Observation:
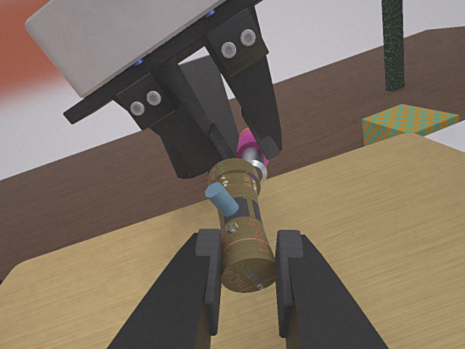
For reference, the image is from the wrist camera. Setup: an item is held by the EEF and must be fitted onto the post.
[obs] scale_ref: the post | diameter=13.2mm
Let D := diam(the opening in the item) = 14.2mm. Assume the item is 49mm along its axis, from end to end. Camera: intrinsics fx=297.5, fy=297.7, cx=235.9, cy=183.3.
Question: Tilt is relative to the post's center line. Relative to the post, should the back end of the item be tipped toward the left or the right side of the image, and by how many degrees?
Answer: Toward the left side, 11 degrees

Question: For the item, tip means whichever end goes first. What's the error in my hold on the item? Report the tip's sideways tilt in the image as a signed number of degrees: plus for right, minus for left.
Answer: -11°

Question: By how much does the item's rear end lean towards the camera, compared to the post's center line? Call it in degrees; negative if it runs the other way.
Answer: -17

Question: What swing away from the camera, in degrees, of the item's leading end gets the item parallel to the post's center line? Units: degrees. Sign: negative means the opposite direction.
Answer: 17

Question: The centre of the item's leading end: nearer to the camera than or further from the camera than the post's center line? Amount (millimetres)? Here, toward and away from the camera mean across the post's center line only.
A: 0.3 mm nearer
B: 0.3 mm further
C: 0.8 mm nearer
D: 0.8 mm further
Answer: D

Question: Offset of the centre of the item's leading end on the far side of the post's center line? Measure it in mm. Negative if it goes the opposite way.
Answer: 0.8

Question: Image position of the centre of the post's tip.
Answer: (252, 175)

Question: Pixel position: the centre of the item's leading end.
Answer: (232, 178)

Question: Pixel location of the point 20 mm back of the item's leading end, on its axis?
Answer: (238, 210)

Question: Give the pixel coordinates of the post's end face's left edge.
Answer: (242, 174)

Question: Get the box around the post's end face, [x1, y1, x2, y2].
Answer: [242, 165, 262, 184]

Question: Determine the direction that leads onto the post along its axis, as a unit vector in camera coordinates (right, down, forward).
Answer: [0.05, -0.37, 0.93]

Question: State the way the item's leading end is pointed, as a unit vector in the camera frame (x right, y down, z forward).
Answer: [-0.12, -0.63, 0.77]

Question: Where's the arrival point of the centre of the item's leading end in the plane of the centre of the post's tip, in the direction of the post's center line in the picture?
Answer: (233, 175)

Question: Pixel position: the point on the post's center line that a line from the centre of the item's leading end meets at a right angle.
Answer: (252, 178)
